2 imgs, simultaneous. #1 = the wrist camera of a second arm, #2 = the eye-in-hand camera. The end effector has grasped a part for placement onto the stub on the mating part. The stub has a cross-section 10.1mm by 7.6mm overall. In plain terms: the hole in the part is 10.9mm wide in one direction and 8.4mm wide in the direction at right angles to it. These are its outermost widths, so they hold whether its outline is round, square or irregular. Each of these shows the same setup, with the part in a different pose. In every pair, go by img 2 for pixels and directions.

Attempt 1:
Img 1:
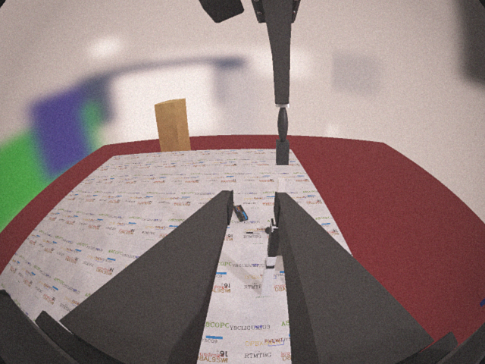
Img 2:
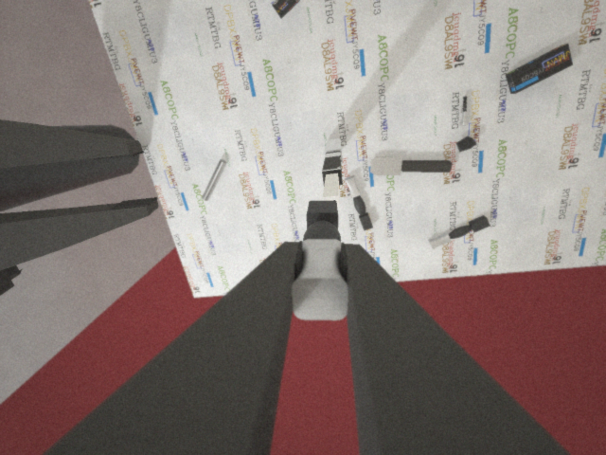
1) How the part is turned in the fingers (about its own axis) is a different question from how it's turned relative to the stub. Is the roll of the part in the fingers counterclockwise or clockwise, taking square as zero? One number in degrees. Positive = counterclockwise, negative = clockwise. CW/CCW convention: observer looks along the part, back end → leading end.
3
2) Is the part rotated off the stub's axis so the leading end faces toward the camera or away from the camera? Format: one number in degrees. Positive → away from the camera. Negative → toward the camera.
3
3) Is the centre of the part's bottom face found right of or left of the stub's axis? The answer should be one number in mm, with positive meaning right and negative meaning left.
-4.4
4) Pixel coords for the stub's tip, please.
(330, 202)
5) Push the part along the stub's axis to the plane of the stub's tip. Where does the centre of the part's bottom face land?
(324, 199)

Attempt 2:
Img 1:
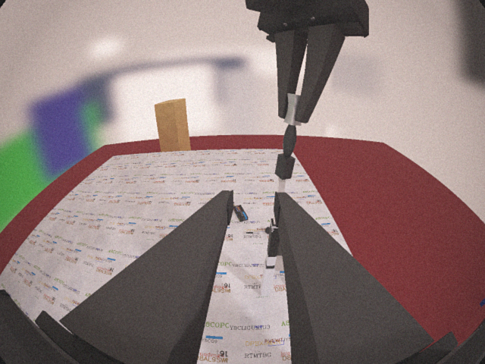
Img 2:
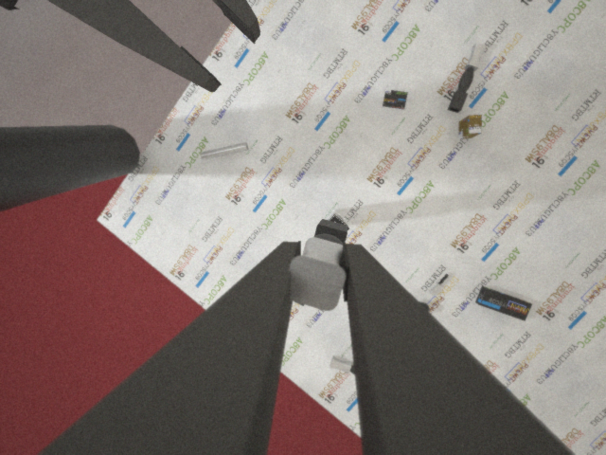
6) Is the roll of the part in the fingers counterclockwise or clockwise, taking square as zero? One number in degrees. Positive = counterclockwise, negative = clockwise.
-13
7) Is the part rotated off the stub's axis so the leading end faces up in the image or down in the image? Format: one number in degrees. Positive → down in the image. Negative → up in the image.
-4
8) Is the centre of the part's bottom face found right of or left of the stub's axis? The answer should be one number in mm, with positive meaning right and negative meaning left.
-3.6
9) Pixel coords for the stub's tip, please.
(337, 236)
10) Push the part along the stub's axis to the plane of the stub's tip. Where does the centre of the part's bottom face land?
(331, 231)

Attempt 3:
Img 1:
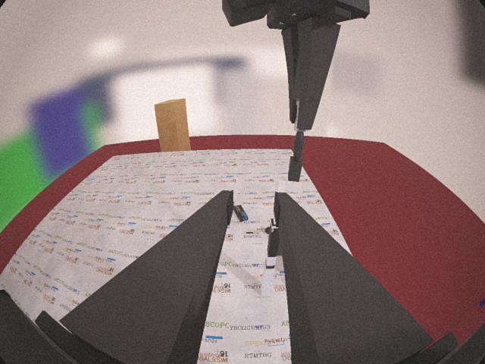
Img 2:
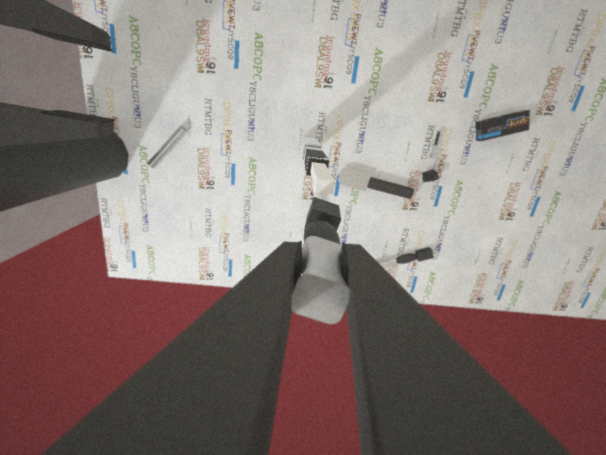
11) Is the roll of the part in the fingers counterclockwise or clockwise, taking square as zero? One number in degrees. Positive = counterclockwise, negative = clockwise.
-18
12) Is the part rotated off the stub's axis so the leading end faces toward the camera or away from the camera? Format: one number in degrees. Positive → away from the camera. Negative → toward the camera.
2
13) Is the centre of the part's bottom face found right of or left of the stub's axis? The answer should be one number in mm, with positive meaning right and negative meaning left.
-5.4
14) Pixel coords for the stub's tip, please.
(325, 186)
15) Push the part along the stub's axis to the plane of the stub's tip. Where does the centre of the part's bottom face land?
(322, 210)

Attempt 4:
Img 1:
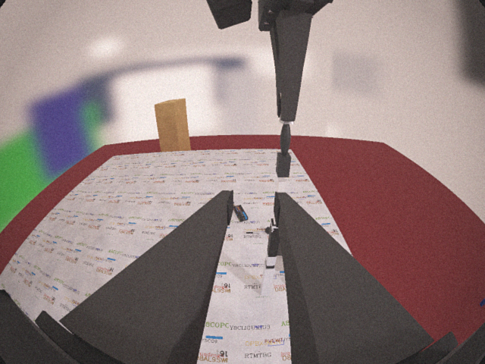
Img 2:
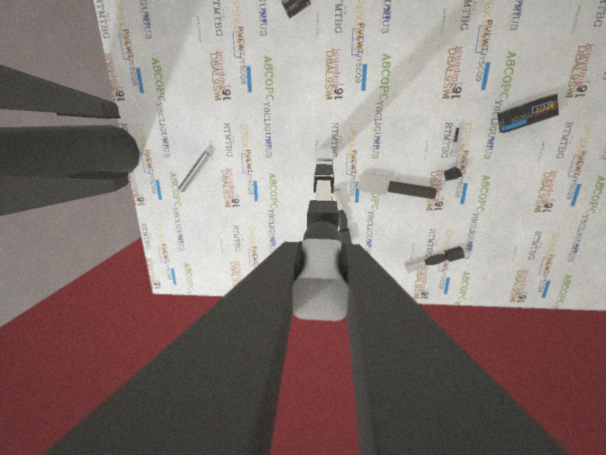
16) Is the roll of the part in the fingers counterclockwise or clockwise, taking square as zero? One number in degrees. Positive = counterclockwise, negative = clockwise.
0
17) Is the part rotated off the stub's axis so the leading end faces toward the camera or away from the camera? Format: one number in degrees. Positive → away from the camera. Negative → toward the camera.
0
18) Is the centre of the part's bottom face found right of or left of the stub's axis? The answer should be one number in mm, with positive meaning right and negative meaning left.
0.0
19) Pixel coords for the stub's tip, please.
(322, 207)
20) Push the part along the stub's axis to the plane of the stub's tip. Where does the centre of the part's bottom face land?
(322, 207)

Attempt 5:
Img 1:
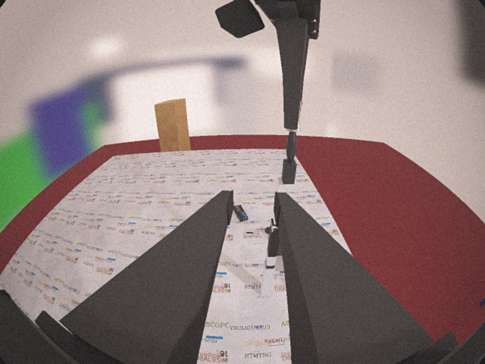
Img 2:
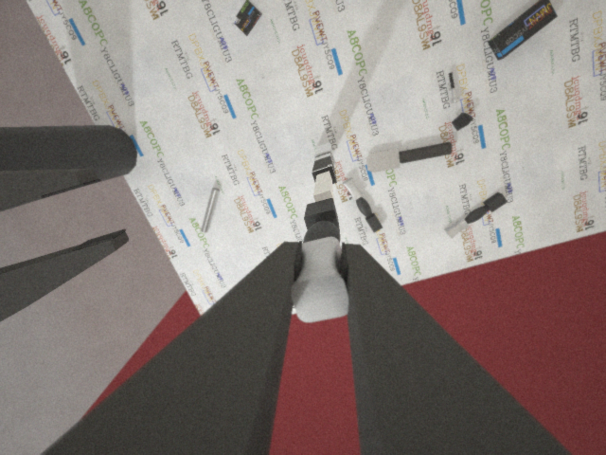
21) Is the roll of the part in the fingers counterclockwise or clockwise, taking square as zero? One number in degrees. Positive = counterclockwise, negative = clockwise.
16
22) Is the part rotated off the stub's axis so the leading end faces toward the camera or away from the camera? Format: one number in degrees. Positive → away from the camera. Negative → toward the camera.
0
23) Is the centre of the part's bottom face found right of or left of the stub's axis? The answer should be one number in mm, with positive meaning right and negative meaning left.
-0.6
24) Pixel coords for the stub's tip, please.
(323, 199)
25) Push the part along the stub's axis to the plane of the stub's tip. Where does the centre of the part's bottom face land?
(322, 211)
